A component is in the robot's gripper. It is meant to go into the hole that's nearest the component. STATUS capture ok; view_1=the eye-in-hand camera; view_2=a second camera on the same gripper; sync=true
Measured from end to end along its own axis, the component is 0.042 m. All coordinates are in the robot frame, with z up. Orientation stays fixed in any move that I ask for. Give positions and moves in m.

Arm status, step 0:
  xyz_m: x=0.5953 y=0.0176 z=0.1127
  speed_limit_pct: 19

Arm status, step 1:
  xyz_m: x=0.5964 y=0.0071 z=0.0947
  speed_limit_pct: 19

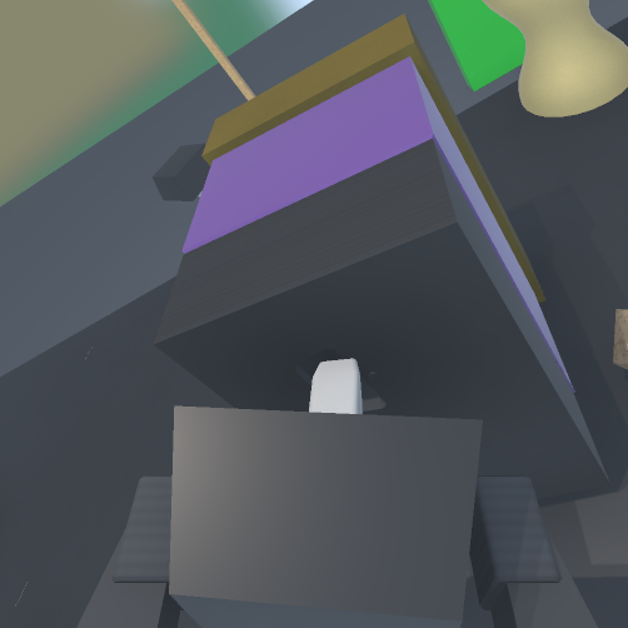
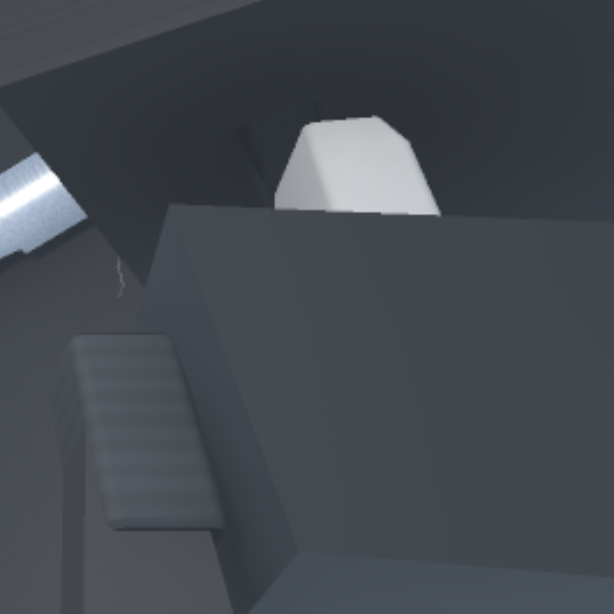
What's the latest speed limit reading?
19%
